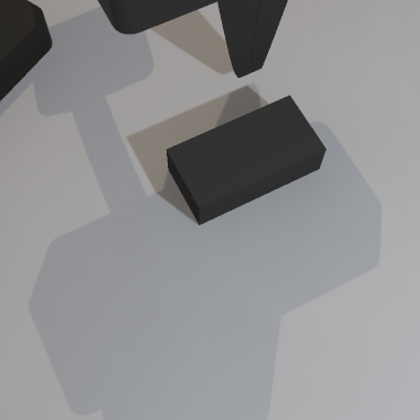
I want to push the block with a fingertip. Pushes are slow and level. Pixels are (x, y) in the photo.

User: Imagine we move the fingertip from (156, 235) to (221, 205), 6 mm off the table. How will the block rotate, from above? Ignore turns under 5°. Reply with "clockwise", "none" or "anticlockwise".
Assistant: anticlockwise
